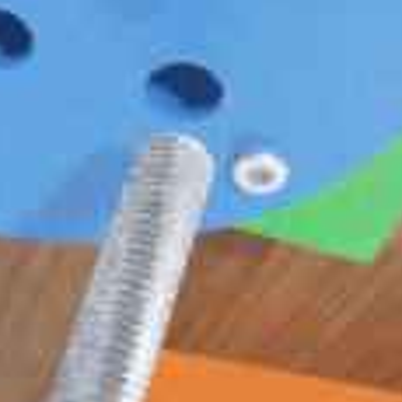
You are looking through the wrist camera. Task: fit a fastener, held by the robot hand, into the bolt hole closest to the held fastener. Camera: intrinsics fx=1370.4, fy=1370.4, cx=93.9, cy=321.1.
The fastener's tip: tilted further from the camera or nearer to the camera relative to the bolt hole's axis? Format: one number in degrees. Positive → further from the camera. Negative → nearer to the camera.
+1

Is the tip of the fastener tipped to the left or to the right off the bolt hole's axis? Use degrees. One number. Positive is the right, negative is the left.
+8

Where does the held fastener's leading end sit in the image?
(176, 159)

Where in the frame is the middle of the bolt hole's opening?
(183, 92)

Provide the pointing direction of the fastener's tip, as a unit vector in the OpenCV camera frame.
[0.27, -0.76, 0.59]

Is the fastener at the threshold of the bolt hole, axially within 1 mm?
no

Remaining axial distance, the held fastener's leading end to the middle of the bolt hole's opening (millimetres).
9.7 mm

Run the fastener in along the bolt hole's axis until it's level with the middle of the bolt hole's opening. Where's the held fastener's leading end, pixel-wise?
(184, 93)
